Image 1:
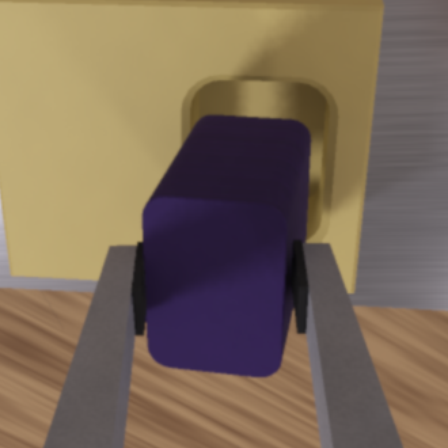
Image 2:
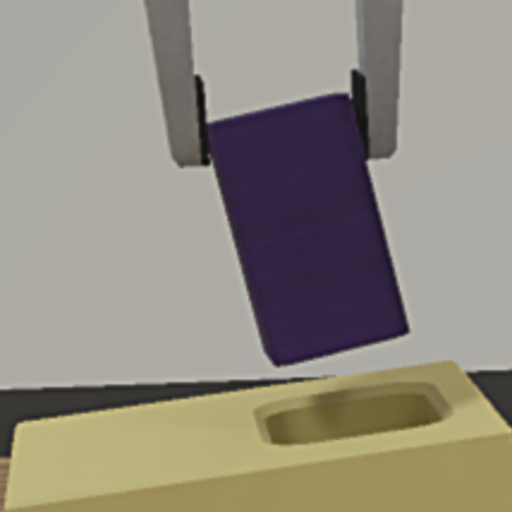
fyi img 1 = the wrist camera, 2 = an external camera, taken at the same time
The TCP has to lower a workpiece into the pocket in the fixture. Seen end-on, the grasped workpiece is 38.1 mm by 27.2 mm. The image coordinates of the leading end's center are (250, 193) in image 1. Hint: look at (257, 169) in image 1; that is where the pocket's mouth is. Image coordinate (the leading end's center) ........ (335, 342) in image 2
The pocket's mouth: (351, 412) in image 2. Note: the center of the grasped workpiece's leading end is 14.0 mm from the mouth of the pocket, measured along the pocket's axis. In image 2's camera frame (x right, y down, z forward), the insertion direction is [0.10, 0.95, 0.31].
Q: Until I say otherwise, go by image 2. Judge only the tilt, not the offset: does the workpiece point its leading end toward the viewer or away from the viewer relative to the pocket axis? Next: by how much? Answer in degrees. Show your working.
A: If it were straight, the workpiece would be seen about 80° from end-on
It's seen about 84° from end-on
Its tail end leans 84 - 80 = 4° away from the viewer, so its leading end points toward the viewer
Answer: toward, 4°

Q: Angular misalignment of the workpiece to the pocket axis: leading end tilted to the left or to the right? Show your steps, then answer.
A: Leading end at (335, 342)
30 mm back along its center line: (295, 192)
If it were straight, that would be at (312, 190)
The difference has a component of 16.9 px to the left
At about 5.18 px/mm, that's 16.9 / 5.18 = 3.3 mm
Its tail end leans asin(3.3 / 30) = 6° that way, so its leading end points to the right
Answer: right

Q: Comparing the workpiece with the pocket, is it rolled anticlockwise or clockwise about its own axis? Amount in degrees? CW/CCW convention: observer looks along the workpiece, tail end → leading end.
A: anticlockwise, 1°

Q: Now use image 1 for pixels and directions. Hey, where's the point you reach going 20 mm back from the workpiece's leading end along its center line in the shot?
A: (236, 230)

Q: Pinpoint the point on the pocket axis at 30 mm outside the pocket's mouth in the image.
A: (251, 230)

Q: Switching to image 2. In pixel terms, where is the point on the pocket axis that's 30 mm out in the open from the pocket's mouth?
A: (328, 262)

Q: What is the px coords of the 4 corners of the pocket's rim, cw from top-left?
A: (259, 404), (420, 380), (449, 420), (275, 447)

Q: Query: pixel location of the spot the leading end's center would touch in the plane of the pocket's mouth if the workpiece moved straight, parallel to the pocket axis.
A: (346, 412)

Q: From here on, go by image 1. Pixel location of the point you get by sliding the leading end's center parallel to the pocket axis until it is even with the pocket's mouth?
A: (253, 167)
